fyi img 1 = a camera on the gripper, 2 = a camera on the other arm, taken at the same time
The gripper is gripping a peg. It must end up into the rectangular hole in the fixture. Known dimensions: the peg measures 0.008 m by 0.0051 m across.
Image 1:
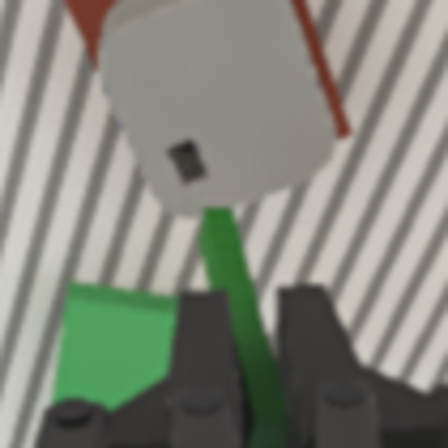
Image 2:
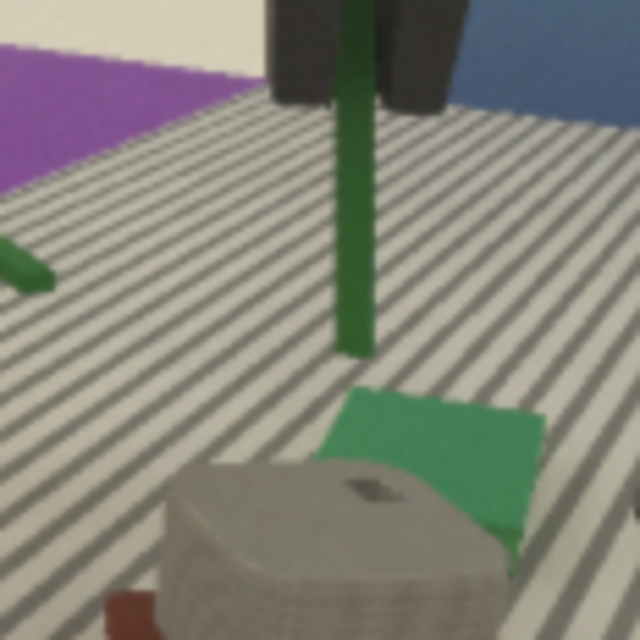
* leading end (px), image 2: (354, 353)
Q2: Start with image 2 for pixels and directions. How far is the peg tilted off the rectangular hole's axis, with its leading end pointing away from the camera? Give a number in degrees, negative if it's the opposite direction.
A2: -9
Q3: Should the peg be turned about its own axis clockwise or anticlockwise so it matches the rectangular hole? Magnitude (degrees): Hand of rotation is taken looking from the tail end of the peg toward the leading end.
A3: anticlockwise, 27°
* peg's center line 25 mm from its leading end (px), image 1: (238, 319)
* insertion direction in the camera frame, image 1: [-0.03, -0.54, 0.84]
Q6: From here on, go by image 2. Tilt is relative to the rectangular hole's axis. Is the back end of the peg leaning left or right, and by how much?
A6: Left, 7°
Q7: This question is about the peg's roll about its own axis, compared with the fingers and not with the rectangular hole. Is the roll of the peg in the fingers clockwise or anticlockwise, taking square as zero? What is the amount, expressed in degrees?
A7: clockwise, 9°
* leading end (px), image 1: (215, 225)
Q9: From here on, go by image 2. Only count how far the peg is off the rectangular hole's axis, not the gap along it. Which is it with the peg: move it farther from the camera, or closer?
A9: Move it closer to the camera, 4.1 mm.
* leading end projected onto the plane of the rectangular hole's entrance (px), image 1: (211, 184)
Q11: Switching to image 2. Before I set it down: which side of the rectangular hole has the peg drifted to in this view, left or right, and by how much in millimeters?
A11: Left, 4.7 millimeters
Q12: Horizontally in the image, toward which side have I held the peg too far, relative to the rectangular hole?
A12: The left.
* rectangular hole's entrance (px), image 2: (373, 489)
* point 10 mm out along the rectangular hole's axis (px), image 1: (189, 185)
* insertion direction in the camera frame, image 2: [-0.06, 0.95, 0.31]
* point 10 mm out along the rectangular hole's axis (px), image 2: (382, 418)
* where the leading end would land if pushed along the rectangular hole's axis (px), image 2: (339, 475)
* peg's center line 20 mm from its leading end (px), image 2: (355, 202)
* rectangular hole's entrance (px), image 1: (187, 162)
